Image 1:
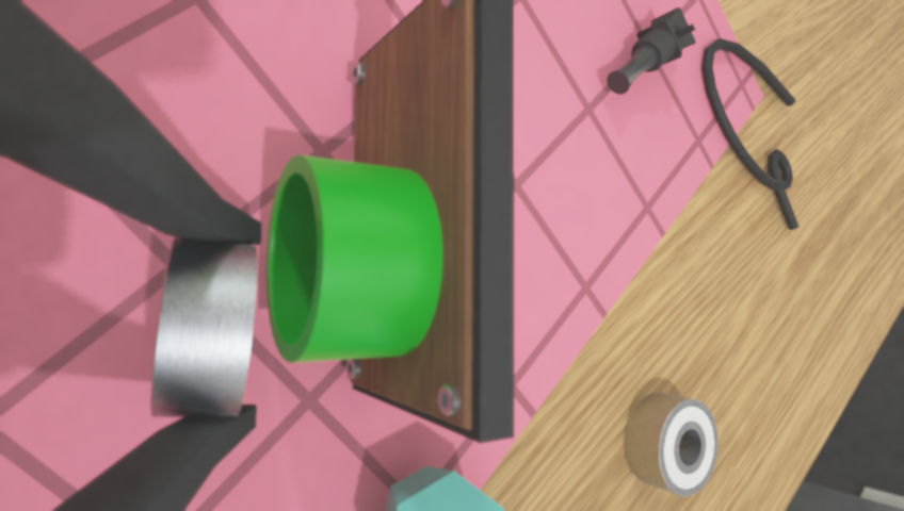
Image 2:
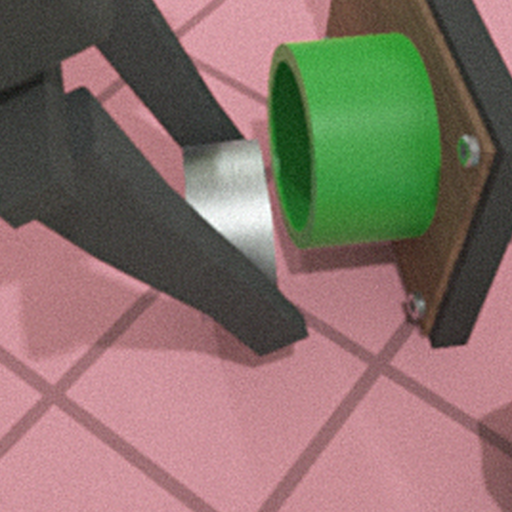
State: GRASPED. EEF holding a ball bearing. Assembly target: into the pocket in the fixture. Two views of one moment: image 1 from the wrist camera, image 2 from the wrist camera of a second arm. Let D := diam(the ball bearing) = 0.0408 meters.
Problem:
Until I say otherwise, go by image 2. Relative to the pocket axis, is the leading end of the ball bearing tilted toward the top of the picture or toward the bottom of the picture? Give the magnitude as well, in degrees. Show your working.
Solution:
Leading end at [267, 225]
10 mm back along its center line: [224, 230]
If it were straight, that would be at [225, 229]
The difference has a component of 0.9 px toward the bottom of the picture
At about 4.31 px/mm, that's 0.9 / 4.31 = 0.2 mm
Its back end leans asin(0.2 / 10) = 1° that way, so its leading end points toward the top of the picture
=> Up, 1°
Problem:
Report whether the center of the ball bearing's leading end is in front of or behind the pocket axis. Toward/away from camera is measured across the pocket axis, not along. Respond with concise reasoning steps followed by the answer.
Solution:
Image 2: leading end at [267, 225], pocket at [289, 146]
Image 1: leading end at [245, 328], pocket at [290, 258]
Let g be the gap along the axis, d the offset away from image 2's camera, and s the offset downward in image 2
s ≈ 18.0 mm
In image 2 it looks 6.9 mm out along the axis: 0.98 g + 0.22 d - 0.01 s = 6.9
In image 1 it looks 17.4 mm across the axis (down is positive): -0.58 d + 0.81 s = 17.4
Solving: g = 8.3 mm, d = -4.9 mm
=> In front
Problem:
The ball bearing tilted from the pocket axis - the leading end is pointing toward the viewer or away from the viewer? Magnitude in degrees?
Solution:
Toward, 9°
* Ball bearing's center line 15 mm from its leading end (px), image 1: [176, 325]
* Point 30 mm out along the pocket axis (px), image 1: [147, 253]
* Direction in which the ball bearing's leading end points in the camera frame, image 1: [0.90, 0.11, 0.41]
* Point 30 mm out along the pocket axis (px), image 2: [165, 158]
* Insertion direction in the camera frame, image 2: [0.99, -0.09, 0.12]
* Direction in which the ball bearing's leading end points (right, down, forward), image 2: [0.99, -0.12, -0.03]
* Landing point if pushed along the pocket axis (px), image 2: [302, 221]
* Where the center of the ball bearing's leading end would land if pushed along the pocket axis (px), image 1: [280, 327]
